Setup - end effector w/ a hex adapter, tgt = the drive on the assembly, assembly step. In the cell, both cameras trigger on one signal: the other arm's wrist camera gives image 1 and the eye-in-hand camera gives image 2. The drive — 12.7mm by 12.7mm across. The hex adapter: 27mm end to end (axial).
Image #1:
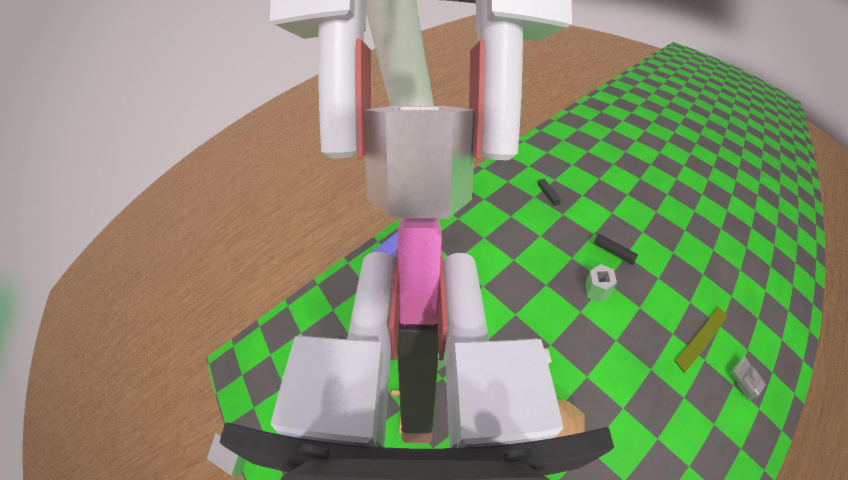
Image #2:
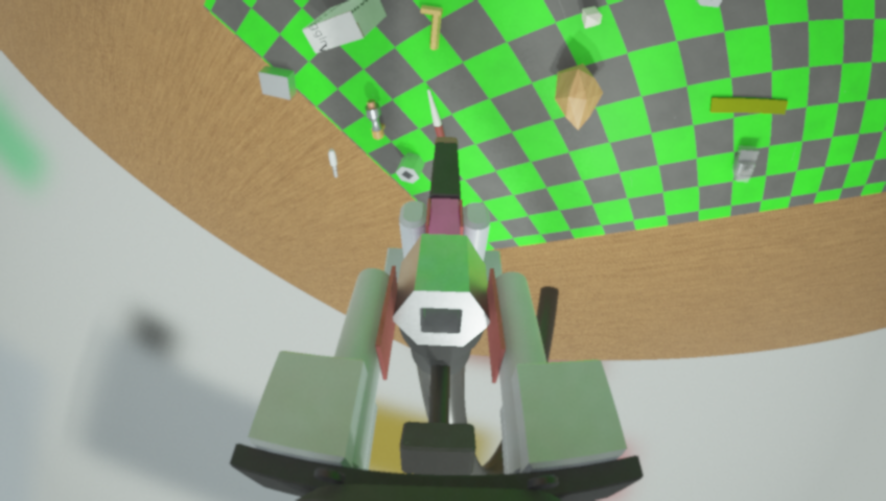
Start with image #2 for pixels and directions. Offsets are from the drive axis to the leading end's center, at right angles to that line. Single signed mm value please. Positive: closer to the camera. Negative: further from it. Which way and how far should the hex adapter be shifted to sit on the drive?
-2.2
